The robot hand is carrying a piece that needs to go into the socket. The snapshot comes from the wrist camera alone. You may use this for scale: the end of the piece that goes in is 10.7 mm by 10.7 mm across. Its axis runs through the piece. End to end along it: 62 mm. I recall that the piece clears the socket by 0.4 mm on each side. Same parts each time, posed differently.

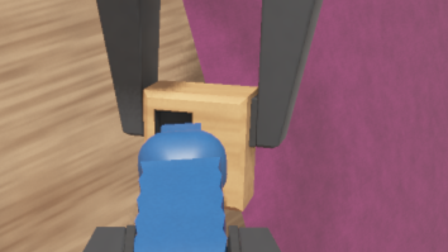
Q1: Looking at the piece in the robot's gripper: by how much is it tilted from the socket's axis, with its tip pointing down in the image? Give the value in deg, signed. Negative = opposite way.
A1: -13

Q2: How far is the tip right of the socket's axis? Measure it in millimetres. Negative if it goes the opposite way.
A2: 4.2
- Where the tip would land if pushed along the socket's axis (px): (187, 136)
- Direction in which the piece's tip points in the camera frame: [0.01, -0.55, 0.84]

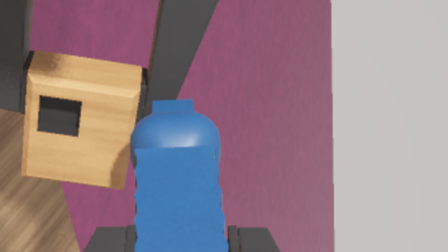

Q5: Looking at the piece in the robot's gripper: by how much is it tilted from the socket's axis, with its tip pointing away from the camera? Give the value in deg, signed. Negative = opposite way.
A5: -5

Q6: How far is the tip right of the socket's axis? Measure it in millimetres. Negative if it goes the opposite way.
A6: 30.6
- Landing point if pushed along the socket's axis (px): (173, 114)
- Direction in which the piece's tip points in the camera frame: [-0.03, -0.67, 0.74]

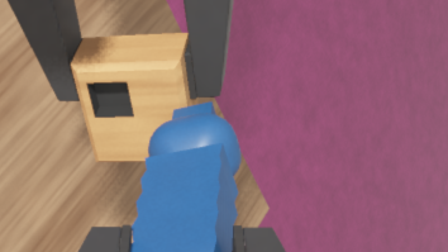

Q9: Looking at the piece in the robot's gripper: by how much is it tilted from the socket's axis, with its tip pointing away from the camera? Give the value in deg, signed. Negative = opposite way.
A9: 3

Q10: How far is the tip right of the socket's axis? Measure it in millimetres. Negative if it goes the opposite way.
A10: 24.4
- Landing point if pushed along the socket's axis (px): (198, 119)
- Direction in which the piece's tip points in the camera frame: [0.09, -0.64, 0.76]

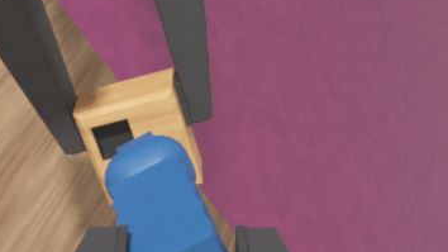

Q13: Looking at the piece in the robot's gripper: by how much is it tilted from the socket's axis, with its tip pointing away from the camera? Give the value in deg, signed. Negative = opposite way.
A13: 6

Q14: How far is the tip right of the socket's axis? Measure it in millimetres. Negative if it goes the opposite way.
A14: 8.1
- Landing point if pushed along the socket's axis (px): (143, 132)
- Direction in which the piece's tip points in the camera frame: [-0.19, -0.48, 0.86]

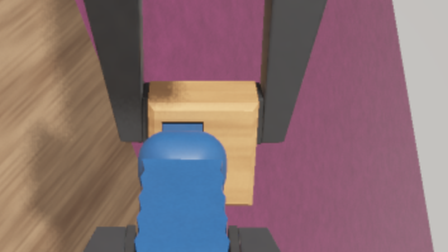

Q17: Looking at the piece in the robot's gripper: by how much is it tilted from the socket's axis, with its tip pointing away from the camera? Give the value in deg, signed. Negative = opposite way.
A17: 0

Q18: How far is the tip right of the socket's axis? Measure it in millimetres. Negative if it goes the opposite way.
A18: 0.0
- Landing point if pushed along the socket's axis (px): (182, 140)
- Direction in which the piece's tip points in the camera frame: [0.01, -0.55, 0.84]
